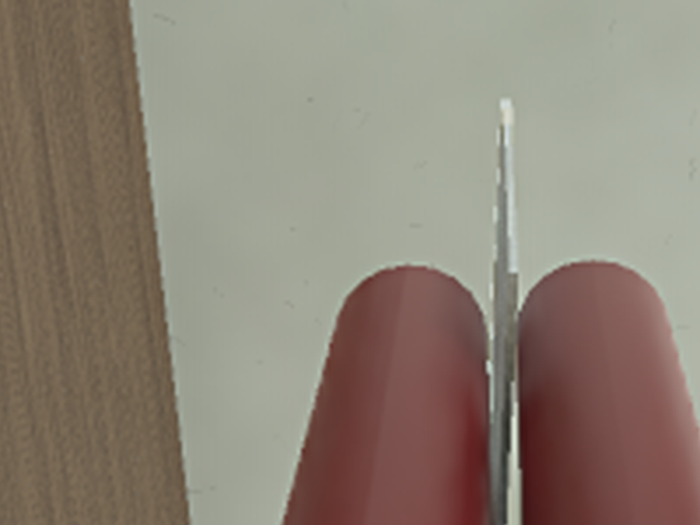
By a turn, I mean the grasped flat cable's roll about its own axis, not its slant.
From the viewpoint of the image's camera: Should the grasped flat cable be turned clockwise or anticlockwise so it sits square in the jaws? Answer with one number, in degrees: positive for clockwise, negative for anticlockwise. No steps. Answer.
-4.3
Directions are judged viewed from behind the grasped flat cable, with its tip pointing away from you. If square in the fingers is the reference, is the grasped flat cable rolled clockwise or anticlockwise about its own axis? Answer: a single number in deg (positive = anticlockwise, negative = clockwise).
-4.3
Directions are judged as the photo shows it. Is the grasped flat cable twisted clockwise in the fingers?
Yes
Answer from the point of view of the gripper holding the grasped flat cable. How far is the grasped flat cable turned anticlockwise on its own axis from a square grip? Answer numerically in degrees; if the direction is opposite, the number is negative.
-4.3
